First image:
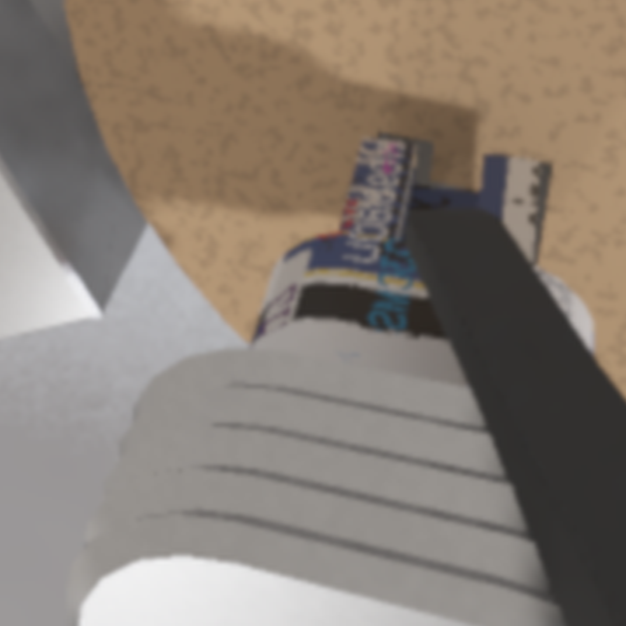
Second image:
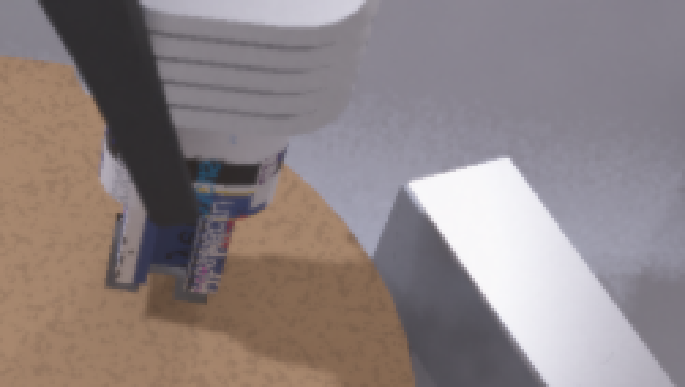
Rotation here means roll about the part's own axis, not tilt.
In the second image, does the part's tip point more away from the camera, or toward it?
away
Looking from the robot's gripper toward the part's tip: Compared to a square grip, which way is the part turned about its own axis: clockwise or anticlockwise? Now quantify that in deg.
anticlockwise, 6°
